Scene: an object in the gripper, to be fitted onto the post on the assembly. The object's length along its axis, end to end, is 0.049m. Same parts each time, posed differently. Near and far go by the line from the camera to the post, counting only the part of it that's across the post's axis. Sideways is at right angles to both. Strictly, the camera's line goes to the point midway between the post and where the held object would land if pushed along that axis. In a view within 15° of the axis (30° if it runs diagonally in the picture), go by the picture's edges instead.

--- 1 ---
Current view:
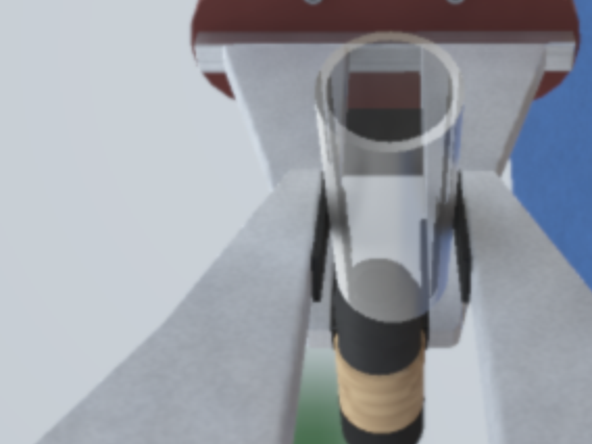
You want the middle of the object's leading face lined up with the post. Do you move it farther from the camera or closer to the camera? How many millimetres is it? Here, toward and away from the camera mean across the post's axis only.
0.2 mm closer

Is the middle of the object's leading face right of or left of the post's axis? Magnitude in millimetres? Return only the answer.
2.4 mm right
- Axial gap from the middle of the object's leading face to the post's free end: 3.1 mm

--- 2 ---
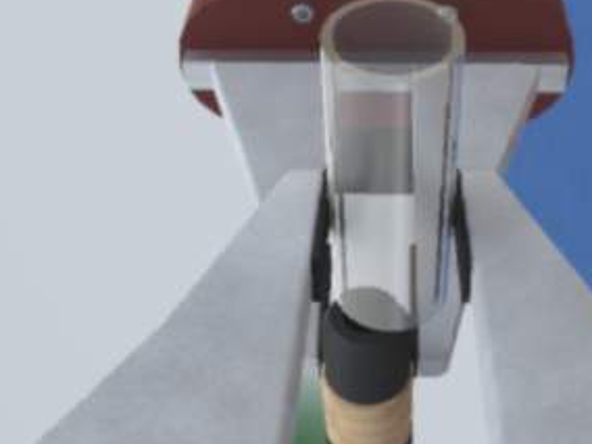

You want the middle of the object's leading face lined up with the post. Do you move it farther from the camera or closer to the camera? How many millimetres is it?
1.9 mm closer

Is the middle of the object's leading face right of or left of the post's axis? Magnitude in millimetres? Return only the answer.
4.1 mm right
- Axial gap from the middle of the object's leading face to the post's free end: 4.8 mm

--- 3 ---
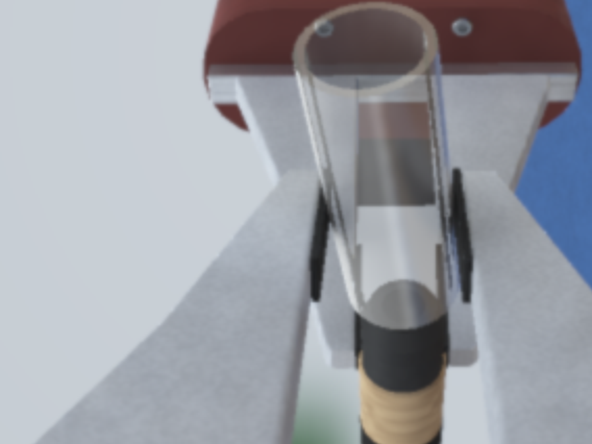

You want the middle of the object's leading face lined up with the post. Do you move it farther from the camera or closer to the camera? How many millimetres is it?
4.6 mm farther
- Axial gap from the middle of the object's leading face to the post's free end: 11.2 mm

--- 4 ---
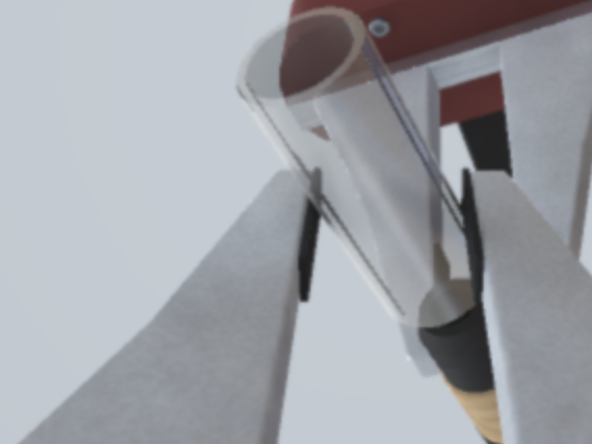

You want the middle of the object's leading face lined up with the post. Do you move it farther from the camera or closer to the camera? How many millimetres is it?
0.2 mm farther

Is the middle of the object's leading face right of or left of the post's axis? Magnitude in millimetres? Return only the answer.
0.1 mm right
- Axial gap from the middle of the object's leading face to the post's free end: 7.6 mm

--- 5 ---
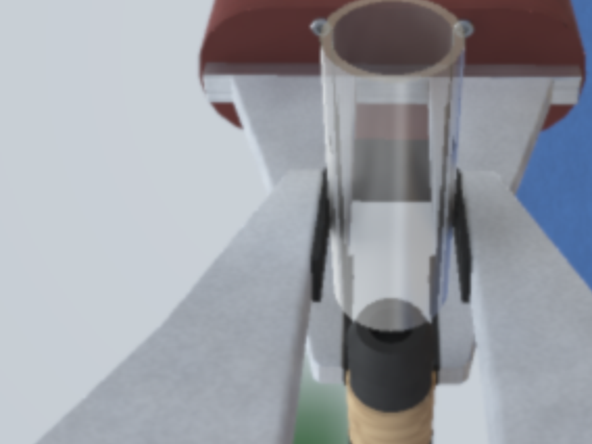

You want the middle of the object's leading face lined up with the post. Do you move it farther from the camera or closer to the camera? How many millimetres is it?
0.0 mm

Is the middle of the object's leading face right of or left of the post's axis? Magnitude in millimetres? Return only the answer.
0.0 mm
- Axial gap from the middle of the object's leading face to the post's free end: 10.5 mm

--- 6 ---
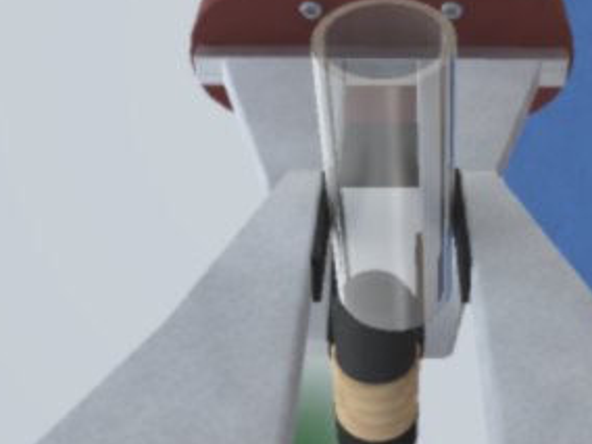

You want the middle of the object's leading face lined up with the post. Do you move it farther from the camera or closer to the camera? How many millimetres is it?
4.3 mm farther

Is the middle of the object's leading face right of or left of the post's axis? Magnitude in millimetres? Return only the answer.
3.3 mm right
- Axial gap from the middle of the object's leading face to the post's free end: 8.4 mm

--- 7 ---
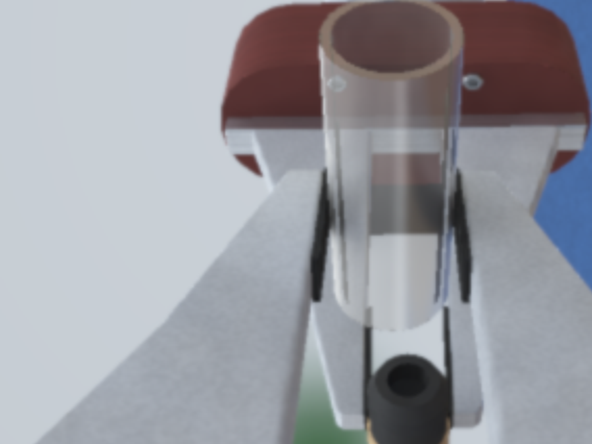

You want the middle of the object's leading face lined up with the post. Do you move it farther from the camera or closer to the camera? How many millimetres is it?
0.7 mm farther

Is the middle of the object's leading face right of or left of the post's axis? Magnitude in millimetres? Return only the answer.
2.3 mm left
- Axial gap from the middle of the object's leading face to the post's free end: 28.1 mm

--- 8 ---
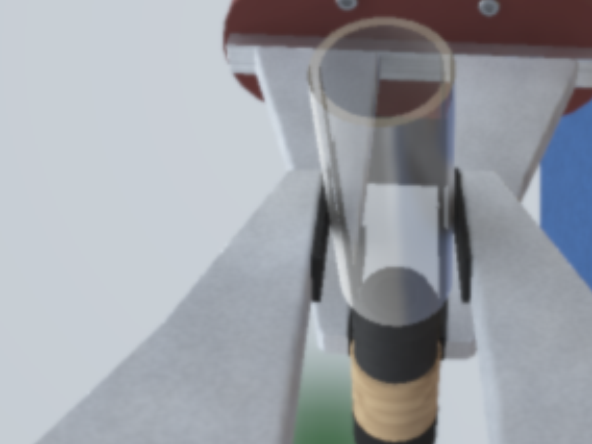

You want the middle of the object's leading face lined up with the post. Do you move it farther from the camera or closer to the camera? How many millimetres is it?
0.0 mm

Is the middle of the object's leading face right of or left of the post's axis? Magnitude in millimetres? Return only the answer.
0.0 mm
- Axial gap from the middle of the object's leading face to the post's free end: 4.1 mm
